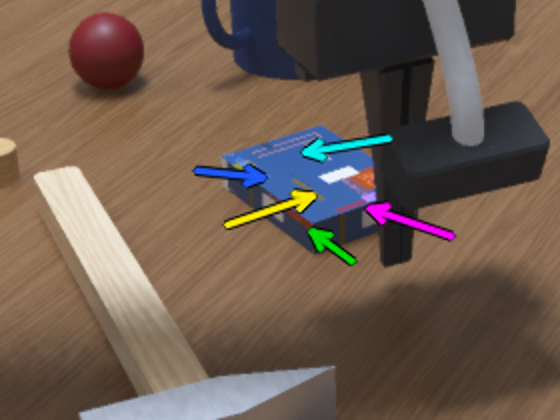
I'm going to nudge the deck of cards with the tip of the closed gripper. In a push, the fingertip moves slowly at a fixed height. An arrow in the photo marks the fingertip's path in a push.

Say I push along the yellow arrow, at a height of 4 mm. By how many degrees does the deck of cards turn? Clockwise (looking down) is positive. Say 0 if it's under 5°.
0
